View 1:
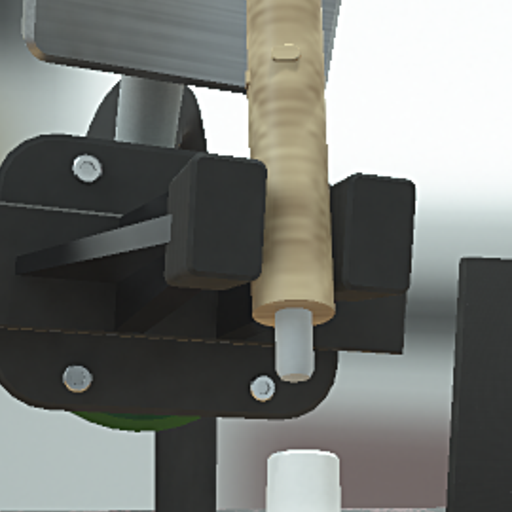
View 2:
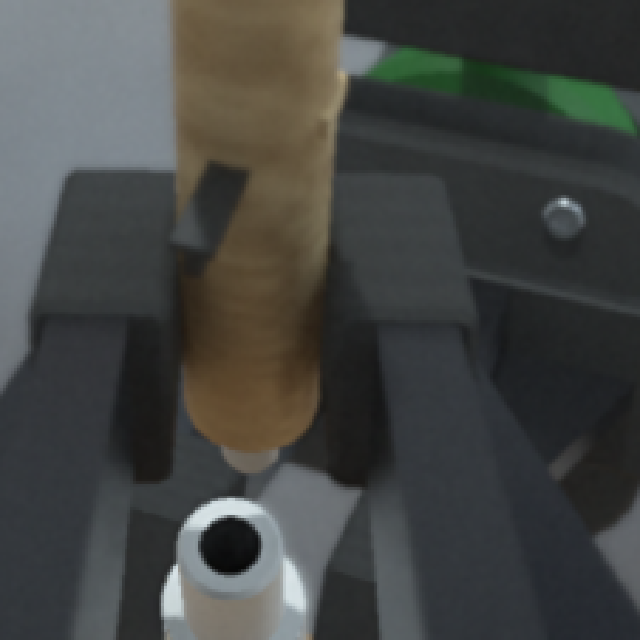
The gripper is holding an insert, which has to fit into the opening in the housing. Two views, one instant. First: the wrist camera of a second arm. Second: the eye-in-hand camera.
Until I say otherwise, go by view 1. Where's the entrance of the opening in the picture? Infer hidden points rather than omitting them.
(303, 456)

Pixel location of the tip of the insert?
(295, 377)

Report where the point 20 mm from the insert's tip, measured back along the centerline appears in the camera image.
(289, 199)

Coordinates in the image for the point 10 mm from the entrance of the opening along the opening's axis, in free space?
(303, 364)

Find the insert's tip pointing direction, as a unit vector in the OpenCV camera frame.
[0.03, 0.97, -0.23]

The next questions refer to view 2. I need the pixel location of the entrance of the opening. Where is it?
(230, 545)

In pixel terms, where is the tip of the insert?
(250, 453)

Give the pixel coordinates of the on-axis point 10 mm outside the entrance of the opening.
(224, 464)

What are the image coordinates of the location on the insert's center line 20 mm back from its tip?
(252, 259)

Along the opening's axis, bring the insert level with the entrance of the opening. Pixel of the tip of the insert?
(253, 515)

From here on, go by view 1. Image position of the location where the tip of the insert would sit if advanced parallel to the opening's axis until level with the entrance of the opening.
(295, 451)

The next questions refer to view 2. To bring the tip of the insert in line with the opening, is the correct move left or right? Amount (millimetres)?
1.7 mm left

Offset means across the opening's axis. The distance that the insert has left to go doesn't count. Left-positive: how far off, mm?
-1.7 mm

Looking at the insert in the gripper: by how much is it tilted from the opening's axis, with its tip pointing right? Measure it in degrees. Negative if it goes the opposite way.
-2

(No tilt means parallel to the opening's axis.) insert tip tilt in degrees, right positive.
-2

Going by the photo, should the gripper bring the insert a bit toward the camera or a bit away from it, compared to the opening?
A bit toward the camera, 2.2 mm.

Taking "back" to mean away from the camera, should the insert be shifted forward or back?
forward
